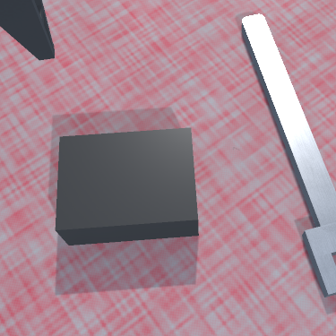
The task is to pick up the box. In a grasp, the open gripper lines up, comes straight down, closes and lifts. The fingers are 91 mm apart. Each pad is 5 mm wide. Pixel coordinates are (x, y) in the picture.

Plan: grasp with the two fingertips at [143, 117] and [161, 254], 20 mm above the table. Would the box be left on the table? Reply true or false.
false
